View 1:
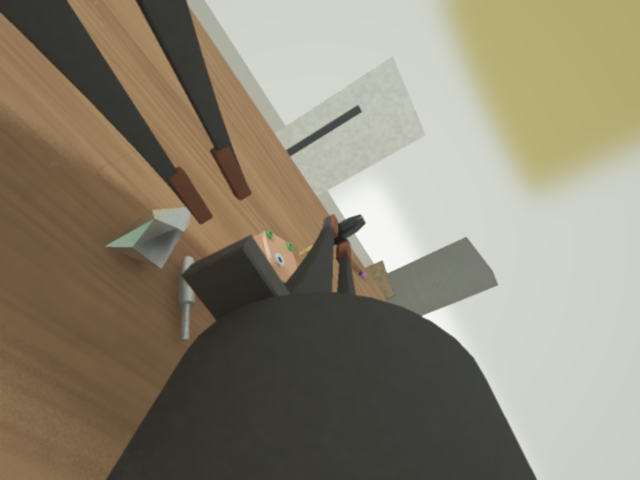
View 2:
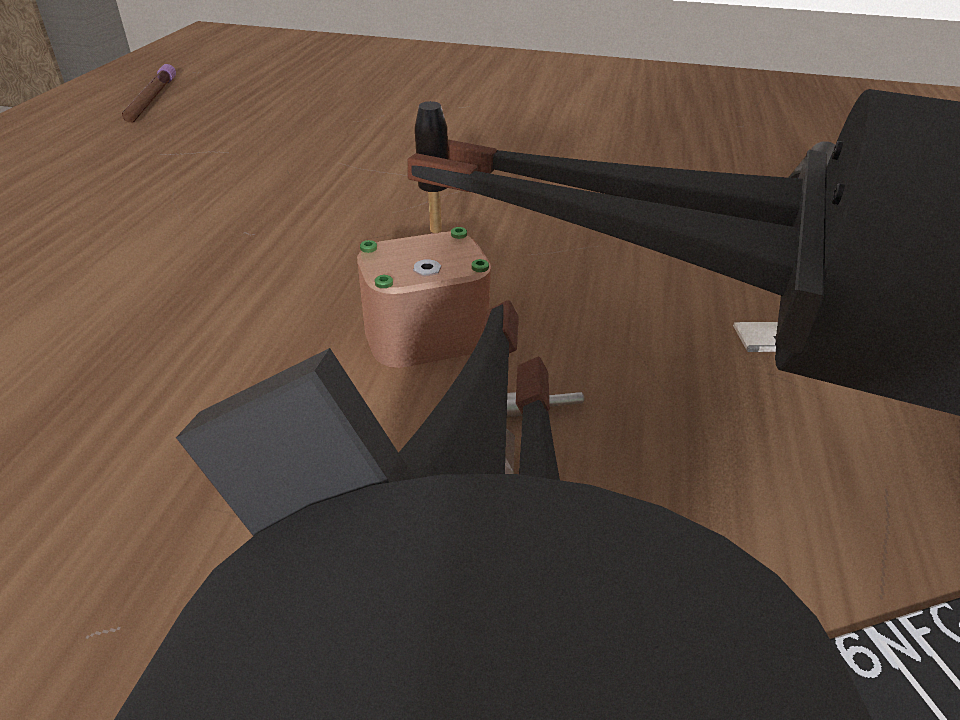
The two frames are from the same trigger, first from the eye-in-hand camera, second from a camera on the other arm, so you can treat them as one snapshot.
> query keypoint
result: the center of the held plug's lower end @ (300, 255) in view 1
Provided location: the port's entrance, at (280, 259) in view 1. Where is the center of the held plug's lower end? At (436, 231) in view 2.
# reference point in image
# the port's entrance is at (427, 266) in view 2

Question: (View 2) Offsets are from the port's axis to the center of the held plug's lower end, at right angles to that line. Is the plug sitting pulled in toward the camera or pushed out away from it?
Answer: Pushed out away from the camera, 1.5 mm.
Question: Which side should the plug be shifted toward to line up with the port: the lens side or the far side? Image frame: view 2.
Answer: the lens side
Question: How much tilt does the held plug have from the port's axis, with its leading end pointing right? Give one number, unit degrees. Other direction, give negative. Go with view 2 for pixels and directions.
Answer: 1
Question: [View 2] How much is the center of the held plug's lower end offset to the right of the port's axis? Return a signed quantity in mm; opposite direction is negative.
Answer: 3.4
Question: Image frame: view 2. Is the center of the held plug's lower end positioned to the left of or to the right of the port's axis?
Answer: right
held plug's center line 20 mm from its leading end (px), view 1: (327, 239)
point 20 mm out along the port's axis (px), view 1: (307, 245)
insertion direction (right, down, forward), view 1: [-0.86, 0.45, 0.26]
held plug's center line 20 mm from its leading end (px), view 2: (433, 178)
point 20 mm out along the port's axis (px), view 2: (425, 216)
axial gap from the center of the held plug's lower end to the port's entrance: 13.2 mm
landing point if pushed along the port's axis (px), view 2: (436, 264)
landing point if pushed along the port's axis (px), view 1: (282, 265)
